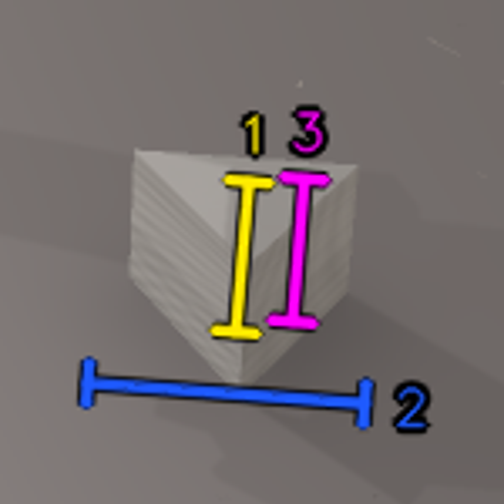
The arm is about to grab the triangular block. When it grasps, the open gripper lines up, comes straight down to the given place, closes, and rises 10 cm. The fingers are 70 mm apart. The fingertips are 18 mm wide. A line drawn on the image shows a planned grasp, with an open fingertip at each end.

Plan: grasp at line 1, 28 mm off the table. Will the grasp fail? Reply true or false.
false
